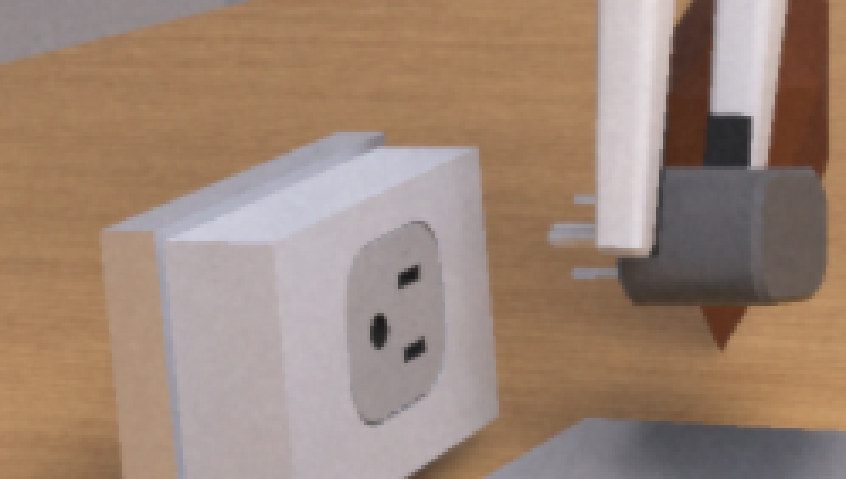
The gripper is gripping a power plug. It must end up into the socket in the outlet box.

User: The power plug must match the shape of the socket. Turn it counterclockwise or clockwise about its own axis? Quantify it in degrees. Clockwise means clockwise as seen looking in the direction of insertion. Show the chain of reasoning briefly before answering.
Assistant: Across its tip, its midline runs from (567, 278) to (568, 195)
Matched to the socket, that would run from (570, 276) to (564, 196)
So it's rolled about 13° clockwise
=> counterclockwise, 13 deg

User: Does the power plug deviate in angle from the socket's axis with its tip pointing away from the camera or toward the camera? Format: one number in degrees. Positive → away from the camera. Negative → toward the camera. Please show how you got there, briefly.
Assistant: Tip at (567, 236)
30 mm back along its center line: (733, 235)
If it were straight, that would be at (730, 237)
The difference has a component of 2.8 px away from the camera
At about 2.3 px/mm, that's 2.8 / 2.3 = 1.2 mm
Its rear end leans asin(1.2 / 30) = 2° that way, so its tip points toward the camera
=> -2

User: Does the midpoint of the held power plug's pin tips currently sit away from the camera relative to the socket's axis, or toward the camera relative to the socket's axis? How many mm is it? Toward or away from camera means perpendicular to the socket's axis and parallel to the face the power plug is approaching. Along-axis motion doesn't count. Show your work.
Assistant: Tip at (567, 236), socket at (396, 321)
Gap along the axis ≈ 21.1 mm
Pushed straight in, it lands at (455, 235)
Its miss has a component of 54.8 px away from the camera
Scale that way ≈ 2.86 px/mm
Offset = 54.8 / 2.86 = 19.2 mm
=> away, 19.2 mm
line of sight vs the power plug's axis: 67 deg
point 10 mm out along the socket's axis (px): (451, 322)
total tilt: 2 deg
